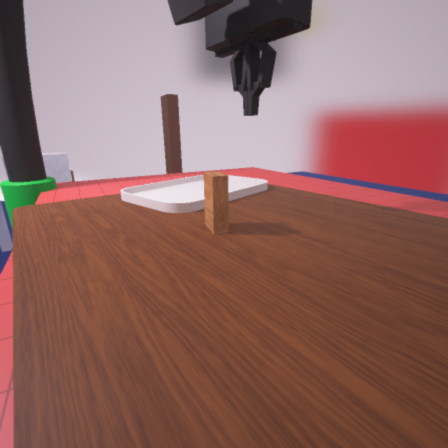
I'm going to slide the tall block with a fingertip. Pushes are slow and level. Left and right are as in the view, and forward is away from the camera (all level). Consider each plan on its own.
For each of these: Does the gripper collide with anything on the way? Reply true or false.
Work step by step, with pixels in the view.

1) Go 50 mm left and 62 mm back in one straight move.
Path of the gripper's tip: [250, 115] to [207, 112]
Height above the table: 123 mm to 123 mm
Nothing is in the way.
Answer: false

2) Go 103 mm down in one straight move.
Path of the gripper's tip: [250, 115] to [249, 198]
Height above the table: 123 mm to 20 mm
Nothing is in the way.
Answer: false

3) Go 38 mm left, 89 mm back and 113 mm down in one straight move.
Path of the gripper's tip: [250, 115] to [220, 227]
Height above the table: 123 mm to 10 mm
After 99 mm, a finger hits the tall block at [221, 172].
Answer: true

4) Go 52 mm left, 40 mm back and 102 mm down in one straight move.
Path of the gripper's tip: [250, 115] to [208, 205]
Height above the table: 123 mm to 21 mm
After 97 mm, a finger hits the tall block at [217, 176].
Answer: true

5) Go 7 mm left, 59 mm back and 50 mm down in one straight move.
Path of the gripper's tip: [250, 115] to [248, 162]
Height above the table: 123 mm to 74 mm
Nothing is in the way.
Answer: false
